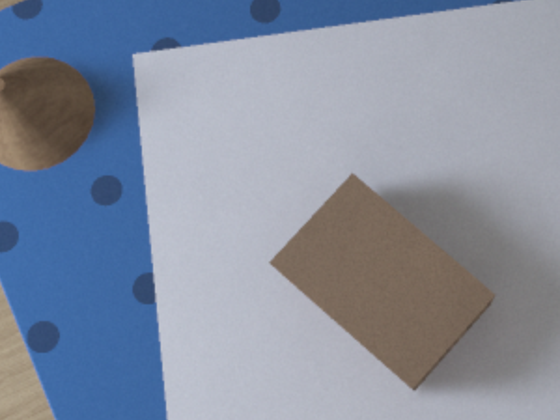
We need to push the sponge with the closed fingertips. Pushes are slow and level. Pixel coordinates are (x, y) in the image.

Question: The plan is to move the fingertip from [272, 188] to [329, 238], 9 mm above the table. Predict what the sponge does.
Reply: It slides along with almost no turn.
